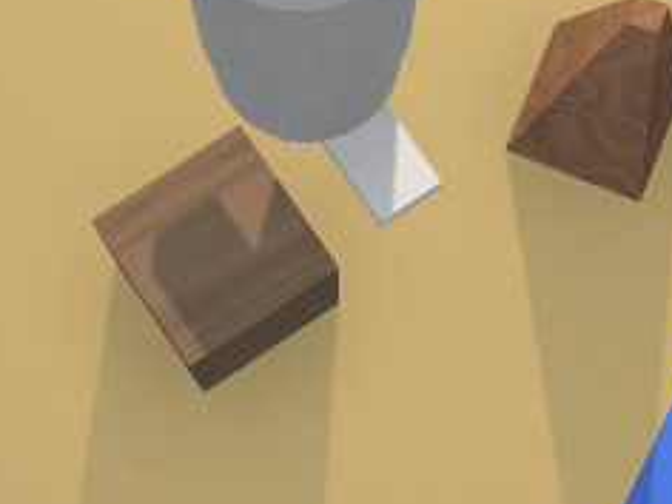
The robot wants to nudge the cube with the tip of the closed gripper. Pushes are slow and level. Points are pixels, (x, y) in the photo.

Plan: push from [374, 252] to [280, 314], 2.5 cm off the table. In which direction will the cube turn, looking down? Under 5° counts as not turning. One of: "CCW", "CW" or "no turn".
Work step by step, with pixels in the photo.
In the photo, it goes mostly left.
The center of mass is at [221, 264].
The push's line passes below the center of mass.
Pushing left, below the center of mass, turns it clockwise.
Answer: CW
